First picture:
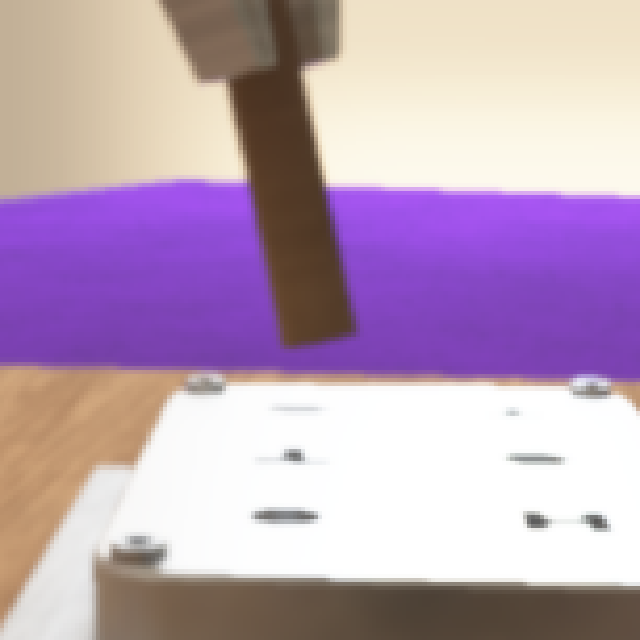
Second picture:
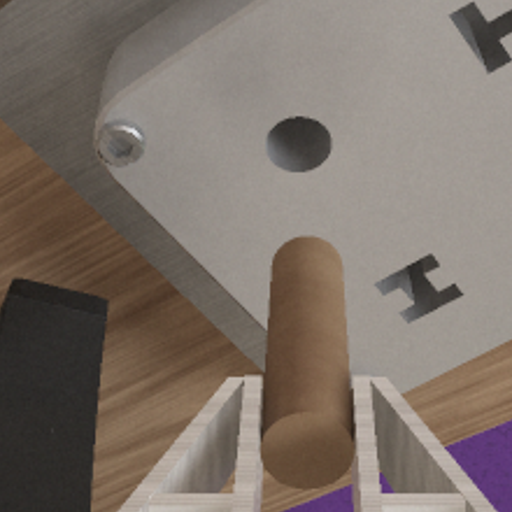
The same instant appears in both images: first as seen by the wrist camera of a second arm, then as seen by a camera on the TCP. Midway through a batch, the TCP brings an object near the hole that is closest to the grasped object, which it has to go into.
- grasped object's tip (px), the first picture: (320, 341)
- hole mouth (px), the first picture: (286, 516)
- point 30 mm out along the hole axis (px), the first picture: (287, 256)
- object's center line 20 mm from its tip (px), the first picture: (282, 165)
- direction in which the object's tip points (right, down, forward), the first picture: [0.21, 0.98, 0.06]
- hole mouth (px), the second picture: (298, 145)
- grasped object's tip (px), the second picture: (307, 268)
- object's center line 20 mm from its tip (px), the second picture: (307, 351)
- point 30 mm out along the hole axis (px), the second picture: (309, 290)
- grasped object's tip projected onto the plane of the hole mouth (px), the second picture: (299, 172)
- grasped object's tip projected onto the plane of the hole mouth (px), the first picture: (318, 522)
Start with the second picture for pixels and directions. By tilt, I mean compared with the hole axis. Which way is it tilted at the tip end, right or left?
right
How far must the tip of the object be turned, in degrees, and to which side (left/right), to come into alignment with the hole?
2 degrees, left
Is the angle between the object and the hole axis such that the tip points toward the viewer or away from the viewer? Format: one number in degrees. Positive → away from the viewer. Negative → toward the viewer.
13
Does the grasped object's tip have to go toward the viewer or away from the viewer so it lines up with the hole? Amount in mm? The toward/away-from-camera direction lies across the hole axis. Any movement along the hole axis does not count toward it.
toward, 4.4 mm
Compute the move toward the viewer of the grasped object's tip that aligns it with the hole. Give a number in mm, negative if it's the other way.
4.4
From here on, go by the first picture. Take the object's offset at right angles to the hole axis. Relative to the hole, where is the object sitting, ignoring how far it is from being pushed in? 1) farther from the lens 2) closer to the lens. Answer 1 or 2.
2
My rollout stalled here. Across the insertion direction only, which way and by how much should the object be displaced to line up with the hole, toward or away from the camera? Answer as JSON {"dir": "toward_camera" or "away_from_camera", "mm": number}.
{"dir": "away_from_camera", "mm": 2.4}
